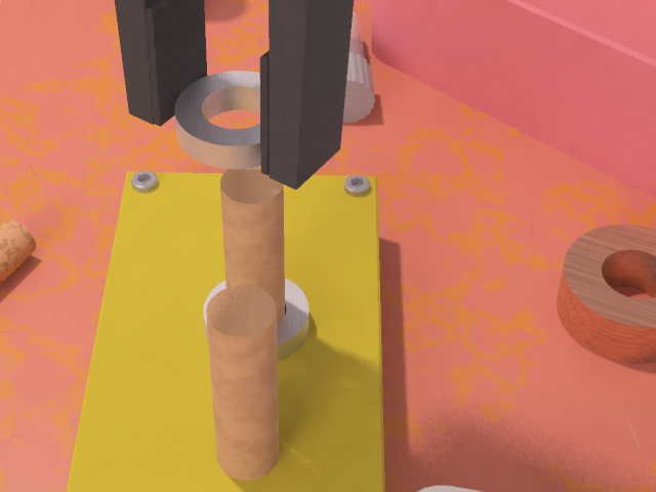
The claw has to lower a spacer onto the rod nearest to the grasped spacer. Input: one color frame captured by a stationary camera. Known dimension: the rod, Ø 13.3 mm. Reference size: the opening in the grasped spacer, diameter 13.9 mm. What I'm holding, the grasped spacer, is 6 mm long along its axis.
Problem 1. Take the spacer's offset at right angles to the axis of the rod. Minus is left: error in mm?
-2 mm
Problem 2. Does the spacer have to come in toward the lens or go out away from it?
out
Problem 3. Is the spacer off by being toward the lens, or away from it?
Toward the lens, 3 mm.
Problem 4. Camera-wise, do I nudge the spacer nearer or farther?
farther
